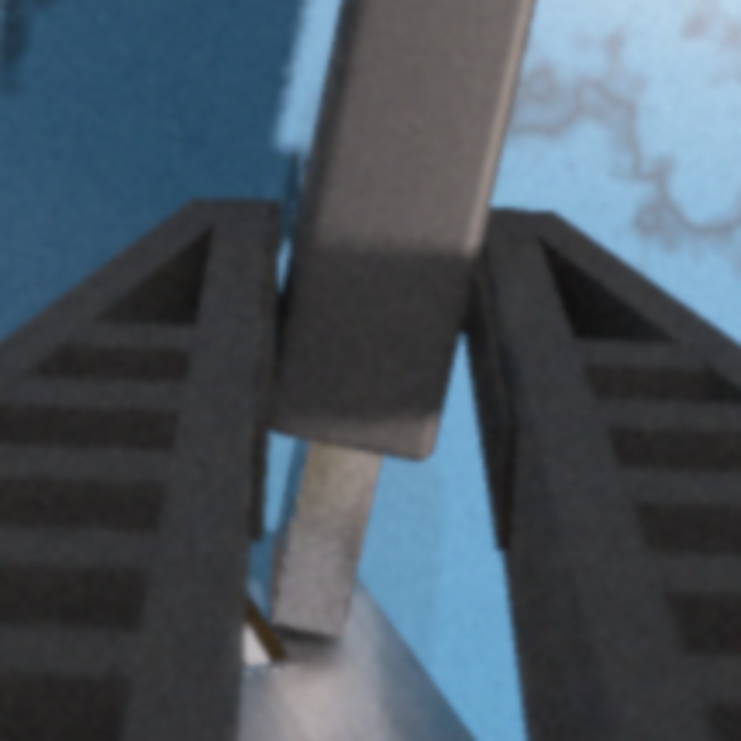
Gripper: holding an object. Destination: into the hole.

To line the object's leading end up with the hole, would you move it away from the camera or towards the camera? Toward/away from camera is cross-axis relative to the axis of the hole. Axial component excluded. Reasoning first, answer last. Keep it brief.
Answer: Leading end at (306, 589), hole at (222, 615)
Gap along the axis ≈ 0.9 mm
Pushed straight in, it lands at (305, 602)
Its miss has a component of 15.5 px away from the camera
Scale that way ≈ 7.94 px/mm
Offset = 15.5 / 7.94 = 2.0 mm
Answer: towards
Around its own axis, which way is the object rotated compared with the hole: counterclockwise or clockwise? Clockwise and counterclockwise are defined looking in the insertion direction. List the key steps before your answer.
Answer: Across its leading end, its midline runs from (270, 582) to (342, 596)
Matched to the hole, that would run from (272, 588) to (339, 591)
So it's rolled about 19° clockwise
Answer: clockwise
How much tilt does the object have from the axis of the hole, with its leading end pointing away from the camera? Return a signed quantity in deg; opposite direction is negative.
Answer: -4
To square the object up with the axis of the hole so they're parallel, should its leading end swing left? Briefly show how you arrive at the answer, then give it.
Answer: Leading end at (306, 589)
30 mm back along its center line: (407, 123)
If it were straight, that would be at (323, 123)
The difference has a component of 85.3 px right
At about 17.26 px/mm, that's 85.3 / 17.26 = 4.9 mm
Its back end leans asin(4.9 / 30) = 9° that way, so its leading end points left
Answer: no
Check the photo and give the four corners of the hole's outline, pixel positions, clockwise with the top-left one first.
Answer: (159, 573), (232, 564), (290, 660), (212, 670)
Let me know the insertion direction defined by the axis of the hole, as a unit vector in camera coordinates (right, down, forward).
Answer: [-0.02, 0.95, 0.31]
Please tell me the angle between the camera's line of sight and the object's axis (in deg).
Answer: 67°
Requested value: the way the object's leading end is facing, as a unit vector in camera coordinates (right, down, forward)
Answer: [-0.19, 0.95, 0.24]
